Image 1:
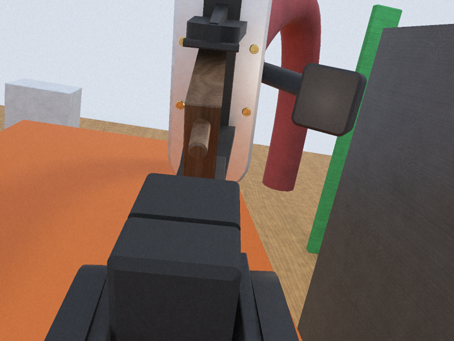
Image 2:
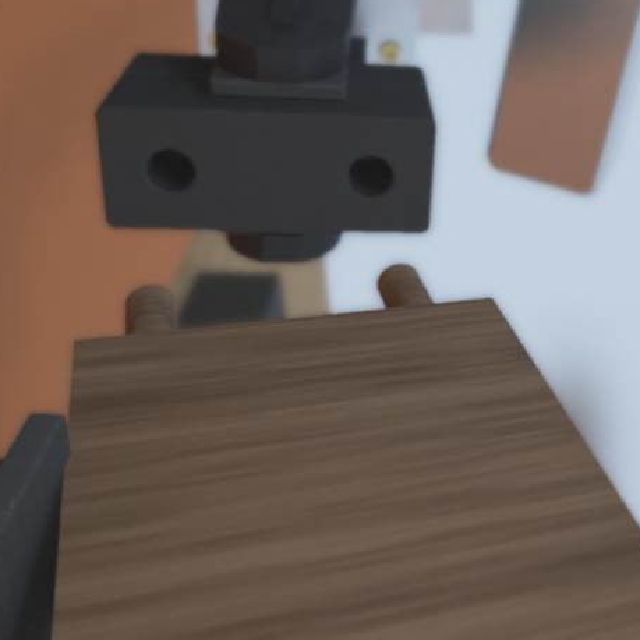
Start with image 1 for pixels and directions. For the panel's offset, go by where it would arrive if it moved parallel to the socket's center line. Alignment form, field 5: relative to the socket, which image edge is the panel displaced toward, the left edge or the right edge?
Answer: Left edge

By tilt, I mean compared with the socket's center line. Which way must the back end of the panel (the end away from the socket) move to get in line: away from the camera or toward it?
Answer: Away from the camera

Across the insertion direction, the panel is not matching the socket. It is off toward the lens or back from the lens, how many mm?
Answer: Toward the lens, 2.6 mm.

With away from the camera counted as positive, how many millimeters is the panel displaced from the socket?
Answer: -2.6 mm

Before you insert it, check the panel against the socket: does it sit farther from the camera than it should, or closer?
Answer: Closer
